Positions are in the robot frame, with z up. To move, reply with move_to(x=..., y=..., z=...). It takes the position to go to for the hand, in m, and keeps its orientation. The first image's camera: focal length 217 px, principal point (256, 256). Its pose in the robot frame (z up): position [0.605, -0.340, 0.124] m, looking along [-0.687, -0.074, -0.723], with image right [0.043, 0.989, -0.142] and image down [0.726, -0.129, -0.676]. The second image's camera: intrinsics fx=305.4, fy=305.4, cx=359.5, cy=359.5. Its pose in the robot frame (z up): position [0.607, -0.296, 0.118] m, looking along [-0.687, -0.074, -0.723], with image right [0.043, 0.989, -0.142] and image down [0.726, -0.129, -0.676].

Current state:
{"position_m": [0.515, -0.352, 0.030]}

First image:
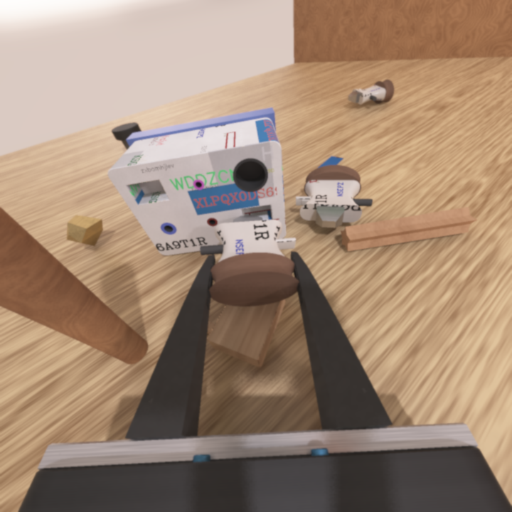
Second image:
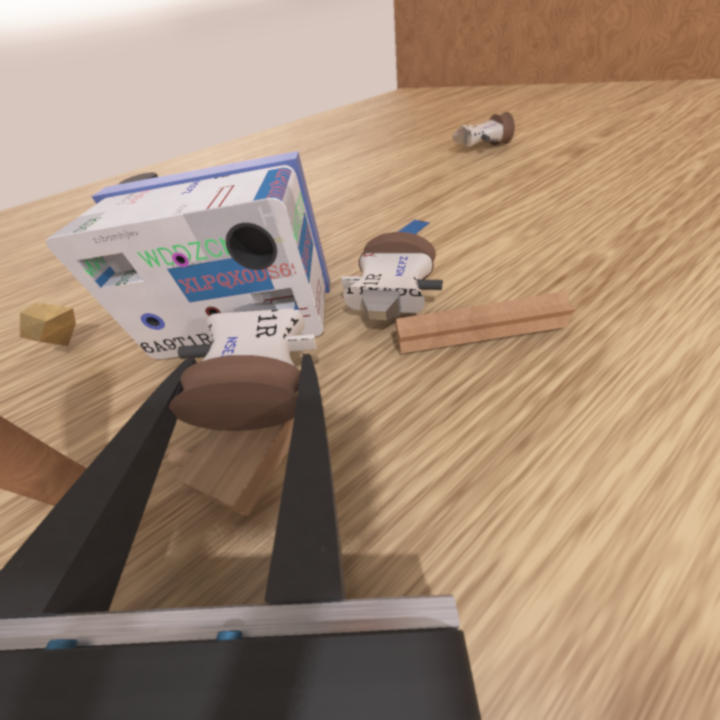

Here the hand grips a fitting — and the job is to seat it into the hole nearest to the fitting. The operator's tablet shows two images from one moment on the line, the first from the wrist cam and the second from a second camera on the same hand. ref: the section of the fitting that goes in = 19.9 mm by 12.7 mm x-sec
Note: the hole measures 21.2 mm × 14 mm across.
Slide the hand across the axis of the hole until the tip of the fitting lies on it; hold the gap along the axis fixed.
move_to(x=0.515, y=-0.345, z=0.030)
